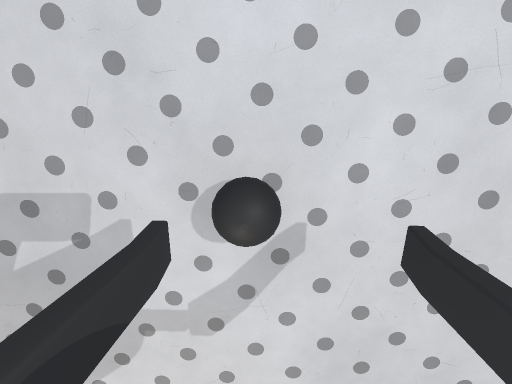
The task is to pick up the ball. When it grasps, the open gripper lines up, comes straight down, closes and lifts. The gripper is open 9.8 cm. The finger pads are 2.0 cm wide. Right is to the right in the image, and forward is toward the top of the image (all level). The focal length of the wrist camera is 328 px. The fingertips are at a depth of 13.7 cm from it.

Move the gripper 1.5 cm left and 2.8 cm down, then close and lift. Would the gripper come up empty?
Yes.

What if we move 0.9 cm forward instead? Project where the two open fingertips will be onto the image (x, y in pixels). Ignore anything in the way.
(167, 223) and (407, 228)

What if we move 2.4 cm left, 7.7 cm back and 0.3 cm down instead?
(138, 371) and (329, 377)

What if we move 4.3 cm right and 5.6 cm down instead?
(269, 194) and (440, 197)
